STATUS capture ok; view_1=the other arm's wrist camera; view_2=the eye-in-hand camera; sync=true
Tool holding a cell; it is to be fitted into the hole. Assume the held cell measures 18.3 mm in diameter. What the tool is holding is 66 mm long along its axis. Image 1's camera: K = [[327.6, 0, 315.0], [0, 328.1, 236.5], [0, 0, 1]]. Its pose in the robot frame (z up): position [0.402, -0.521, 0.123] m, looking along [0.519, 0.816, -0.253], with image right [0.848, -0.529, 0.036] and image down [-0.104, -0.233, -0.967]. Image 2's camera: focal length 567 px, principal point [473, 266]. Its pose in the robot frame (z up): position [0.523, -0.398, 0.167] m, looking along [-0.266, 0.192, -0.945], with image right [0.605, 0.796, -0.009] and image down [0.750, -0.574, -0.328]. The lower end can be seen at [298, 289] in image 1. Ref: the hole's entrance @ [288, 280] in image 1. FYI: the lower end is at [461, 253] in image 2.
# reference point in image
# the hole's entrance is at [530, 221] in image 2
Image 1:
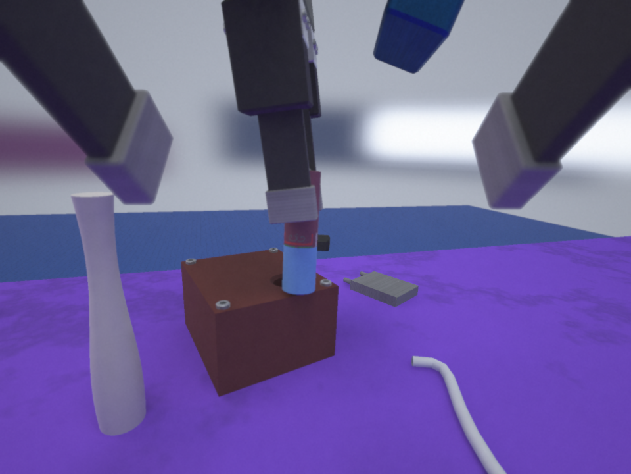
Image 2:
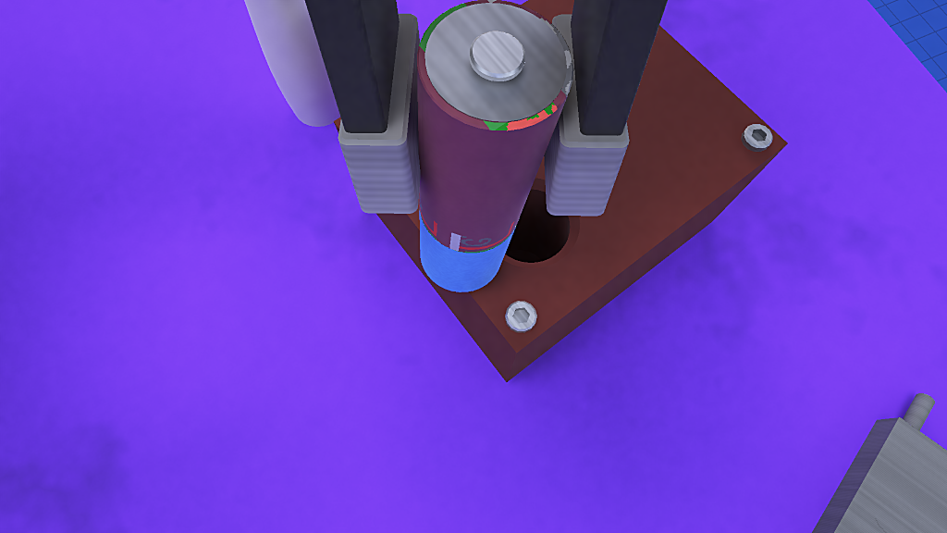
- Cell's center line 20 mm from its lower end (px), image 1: [300, 254]
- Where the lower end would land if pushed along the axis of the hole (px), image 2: [461, 255]
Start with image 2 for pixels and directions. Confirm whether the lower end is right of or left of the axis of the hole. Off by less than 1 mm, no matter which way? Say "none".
Left
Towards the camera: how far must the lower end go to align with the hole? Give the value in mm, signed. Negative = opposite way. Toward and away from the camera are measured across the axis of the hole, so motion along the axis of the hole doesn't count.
-10
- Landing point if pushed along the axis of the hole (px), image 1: [298, 291]
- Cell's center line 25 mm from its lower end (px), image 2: [469, 206]
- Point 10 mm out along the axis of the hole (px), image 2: [534, 202]
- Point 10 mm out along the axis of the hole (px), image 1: [289, 264]
